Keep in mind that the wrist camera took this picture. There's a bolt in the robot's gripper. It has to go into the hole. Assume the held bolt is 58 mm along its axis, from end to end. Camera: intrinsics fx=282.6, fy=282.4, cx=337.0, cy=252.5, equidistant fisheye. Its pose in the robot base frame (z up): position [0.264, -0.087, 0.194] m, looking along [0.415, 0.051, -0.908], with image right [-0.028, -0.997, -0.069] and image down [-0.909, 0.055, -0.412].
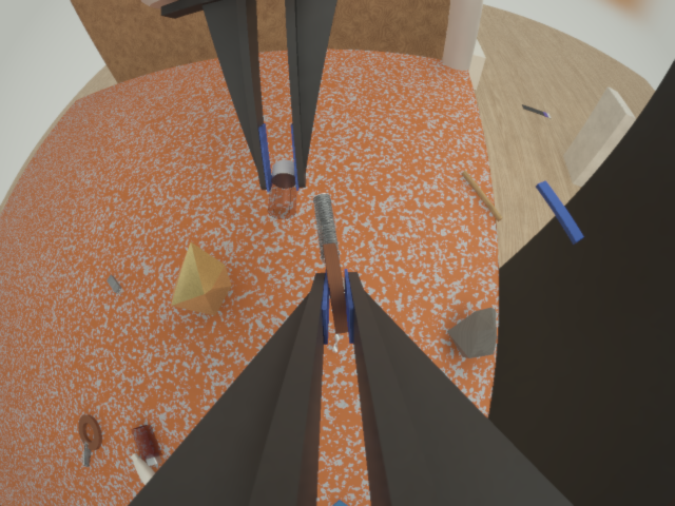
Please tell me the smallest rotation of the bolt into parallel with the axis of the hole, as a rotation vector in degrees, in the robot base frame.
[0, 4, -7]

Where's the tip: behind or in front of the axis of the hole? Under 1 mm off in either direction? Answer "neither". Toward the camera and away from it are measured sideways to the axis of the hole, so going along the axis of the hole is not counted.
In front

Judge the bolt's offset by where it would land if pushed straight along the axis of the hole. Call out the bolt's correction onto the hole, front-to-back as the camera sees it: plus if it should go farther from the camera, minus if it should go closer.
+28.2 mm

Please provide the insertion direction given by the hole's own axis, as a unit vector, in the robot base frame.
[1.00, 0.00, 0.01]

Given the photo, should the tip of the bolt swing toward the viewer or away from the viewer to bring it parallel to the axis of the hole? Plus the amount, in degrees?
3° away

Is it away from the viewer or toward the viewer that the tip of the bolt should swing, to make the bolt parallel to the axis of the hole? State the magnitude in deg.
3° away

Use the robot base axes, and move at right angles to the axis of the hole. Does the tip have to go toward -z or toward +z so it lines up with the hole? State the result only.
-z

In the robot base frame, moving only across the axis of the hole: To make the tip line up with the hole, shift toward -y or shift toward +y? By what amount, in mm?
24.5 mm +y

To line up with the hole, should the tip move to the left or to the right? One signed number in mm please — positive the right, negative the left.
-19.1

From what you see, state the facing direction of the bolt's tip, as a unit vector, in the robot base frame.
[0.99, 0.11, 0.08]

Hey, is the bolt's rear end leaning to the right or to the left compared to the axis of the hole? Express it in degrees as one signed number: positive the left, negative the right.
-7

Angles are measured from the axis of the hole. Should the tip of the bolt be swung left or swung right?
It should be swung right.

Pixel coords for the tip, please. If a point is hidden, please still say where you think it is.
[321, 197]

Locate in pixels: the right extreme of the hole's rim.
[289, 212]

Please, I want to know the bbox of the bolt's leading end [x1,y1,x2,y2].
[313, 193, 330, 202]

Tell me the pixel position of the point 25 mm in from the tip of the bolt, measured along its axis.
[329, 250]

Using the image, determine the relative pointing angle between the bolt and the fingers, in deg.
57

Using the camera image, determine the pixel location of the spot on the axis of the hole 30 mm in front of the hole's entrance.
[278, 264]

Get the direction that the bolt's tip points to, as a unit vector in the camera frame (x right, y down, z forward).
[-0.15, -0.93, 0.34]

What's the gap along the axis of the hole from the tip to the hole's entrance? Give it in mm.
9.1 mm

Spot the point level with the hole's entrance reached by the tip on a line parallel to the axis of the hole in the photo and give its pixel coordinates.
[321, 181]

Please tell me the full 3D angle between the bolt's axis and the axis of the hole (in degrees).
8
